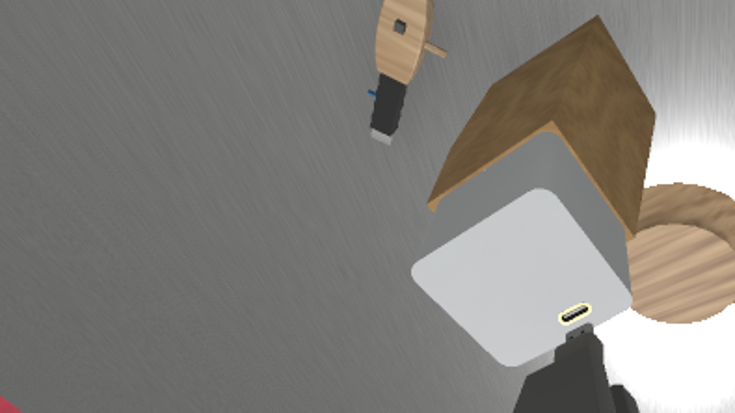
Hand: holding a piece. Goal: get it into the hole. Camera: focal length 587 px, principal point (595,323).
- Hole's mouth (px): (574,313)
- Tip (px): (579,330)
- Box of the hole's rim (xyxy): [560, 304, 588, 322]
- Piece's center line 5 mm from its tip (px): (579,342)
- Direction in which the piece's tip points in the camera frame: [-0.01, -0.62, 0.78]
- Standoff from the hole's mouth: 4.9 mm
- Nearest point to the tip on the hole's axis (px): (574,325)
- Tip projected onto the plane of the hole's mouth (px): (579,318)

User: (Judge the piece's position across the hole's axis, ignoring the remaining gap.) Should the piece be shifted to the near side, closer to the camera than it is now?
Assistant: Yes

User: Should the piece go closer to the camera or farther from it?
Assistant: Closer

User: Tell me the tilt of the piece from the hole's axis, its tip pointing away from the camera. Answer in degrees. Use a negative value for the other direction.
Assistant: 1

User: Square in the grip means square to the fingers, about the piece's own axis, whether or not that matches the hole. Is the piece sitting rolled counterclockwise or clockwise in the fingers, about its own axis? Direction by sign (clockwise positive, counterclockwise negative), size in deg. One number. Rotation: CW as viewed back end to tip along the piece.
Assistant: 0

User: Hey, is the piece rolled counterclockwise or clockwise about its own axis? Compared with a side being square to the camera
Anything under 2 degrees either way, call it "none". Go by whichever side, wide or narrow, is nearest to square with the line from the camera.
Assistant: Counterclockwise
